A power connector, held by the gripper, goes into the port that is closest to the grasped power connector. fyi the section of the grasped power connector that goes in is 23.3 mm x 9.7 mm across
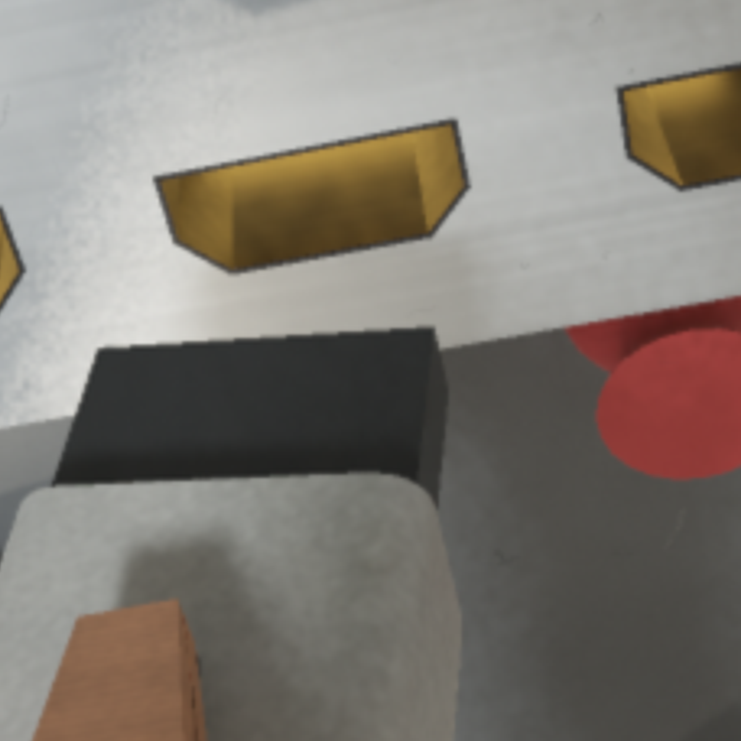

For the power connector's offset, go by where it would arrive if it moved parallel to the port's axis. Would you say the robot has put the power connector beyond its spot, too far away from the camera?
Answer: No

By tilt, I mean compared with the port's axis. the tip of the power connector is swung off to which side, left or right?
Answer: right

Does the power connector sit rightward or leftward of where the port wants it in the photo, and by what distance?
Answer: Leftward, 3.7 mm

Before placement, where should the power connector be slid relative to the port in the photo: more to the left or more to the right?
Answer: It should be slid more to the right.

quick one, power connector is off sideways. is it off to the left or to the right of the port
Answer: to the left

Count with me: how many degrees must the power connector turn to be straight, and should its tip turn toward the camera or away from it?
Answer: 1.6 degrees, away from the camera.

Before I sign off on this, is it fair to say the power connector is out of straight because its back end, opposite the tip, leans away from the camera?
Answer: Yes

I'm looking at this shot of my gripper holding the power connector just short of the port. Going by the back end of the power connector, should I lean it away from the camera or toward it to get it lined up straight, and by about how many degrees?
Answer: Toward the camera, 1.6°
